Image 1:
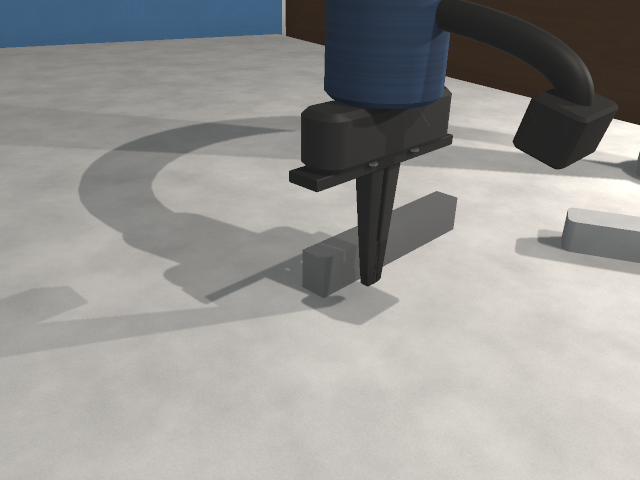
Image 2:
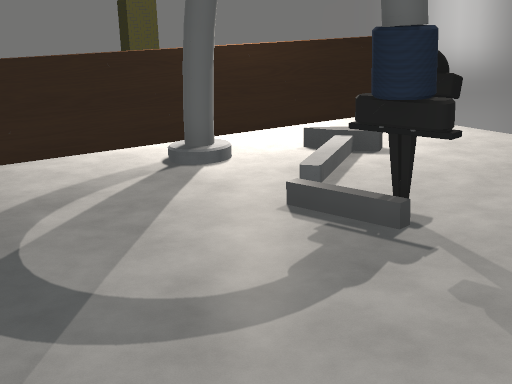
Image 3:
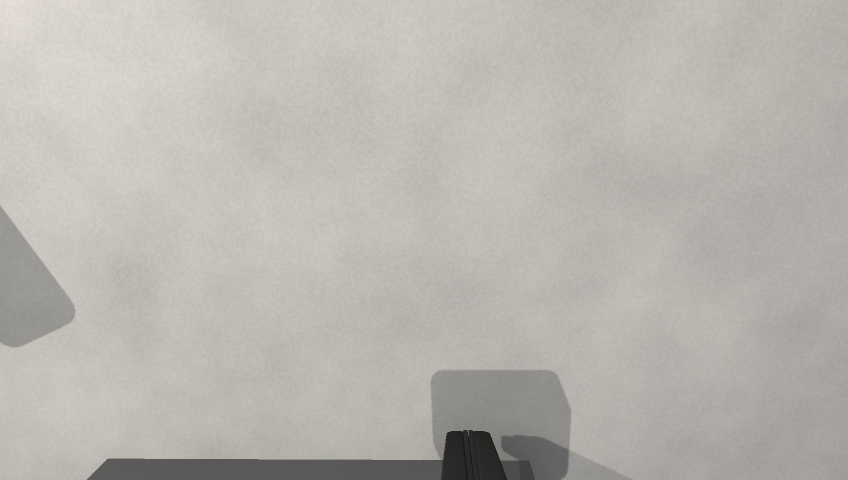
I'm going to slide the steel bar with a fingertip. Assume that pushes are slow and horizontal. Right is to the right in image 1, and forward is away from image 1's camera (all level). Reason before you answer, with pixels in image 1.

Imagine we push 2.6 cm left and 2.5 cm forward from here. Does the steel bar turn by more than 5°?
Center of mass: (386, 238)
Path: (370, 282) to (325, 260)
Looking along the push, its line passes 4.8 cm left of the center of mass.
Pushing on the left turns it clockwise.
Answer: Yes.
